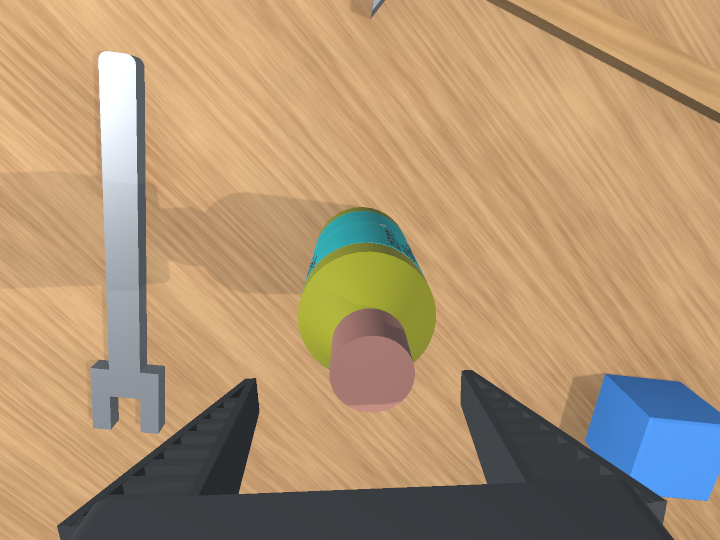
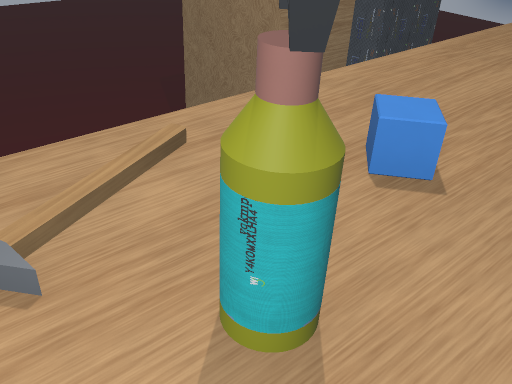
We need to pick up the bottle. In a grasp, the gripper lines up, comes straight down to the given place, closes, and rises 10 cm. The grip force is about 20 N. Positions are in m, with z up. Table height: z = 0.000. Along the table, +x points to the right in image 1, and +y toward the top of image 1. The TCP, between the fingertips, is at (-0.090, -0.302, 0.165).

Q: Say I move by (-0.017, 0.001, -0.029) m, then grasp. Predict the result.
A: A finger hits the bottle on the way in.

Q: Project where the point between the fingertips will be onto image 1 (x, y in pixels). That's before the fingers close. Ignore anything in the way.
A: (312, 347)

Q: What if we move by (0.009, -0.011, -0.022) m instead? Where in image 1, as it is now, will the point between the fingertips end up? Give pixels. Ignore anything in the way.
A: (383, 384)

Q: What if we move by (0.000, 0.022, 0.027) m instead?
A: (361, 372)

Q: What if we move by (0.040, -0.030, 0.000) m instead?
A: (479, 469)

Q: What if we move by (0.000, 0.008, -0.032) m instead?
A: (358, 327)
